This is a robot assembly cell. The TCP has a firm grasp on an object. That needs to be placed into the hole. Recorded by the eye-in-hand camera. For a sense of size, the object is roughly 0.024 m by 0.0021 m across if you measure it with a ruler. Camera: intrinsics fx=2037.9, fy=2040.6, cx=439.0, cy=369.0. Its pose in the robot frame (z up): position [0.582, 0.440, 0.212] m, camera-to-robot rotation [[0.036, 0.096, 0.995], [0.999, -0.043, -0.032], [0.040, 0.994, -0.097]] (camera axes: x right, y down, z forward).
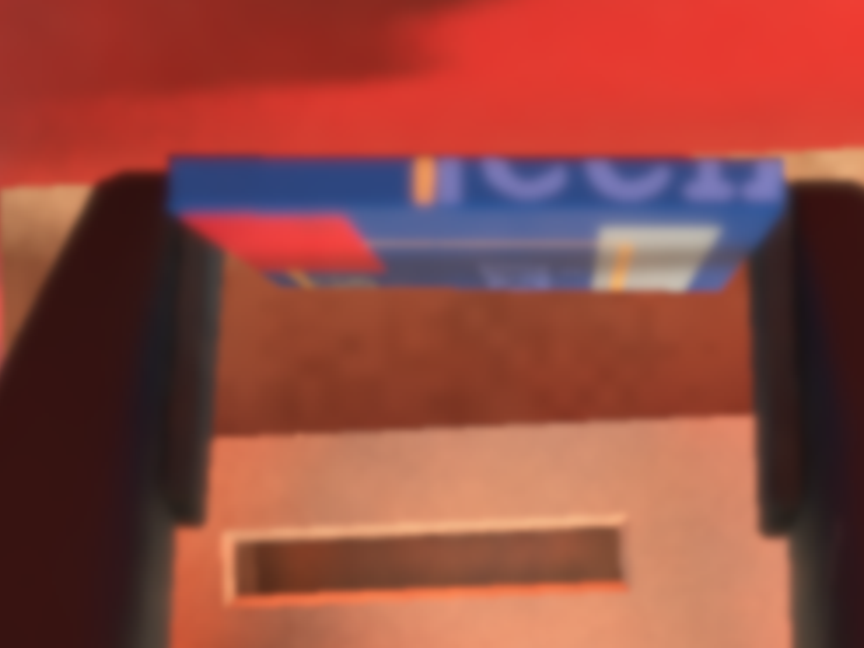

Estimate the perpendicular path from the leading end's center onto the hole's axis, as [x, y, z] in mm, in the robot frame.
[0.0, -5.6, 15.5]
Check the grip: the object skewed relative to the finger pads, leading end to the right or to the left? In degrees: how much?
2° right
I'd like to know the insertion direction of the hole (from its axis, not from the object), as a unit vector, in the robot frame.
[1.00, 0.00, 0.00]
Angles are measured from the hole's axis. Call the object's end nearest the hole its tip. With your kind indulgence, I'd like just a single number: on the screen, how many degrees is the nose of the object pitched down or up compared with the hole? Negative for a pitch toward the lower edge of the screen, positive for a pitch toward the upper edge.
+2°
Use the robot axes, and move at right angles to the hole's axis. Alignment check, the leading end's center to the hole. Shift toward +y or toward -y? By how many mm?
5.6 mm -y
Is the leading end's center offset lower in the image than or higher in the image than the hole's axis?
Higher
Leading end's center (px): (498, 269)
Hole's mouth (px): (426, 561)
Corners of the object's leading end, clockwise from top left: (280, 248), (720, 251), (720, 290), (279, 287)
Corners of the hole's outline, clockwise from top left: (231, 540), (620, 524), (622, 582), (232, 598)
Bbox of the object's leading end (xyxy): [279, 248, 720, 290]
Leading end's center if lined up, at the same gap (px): (406, 560)
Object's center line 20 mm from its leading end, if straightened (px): (495, 204)
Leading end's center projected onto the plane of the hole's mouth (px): (501, 323)
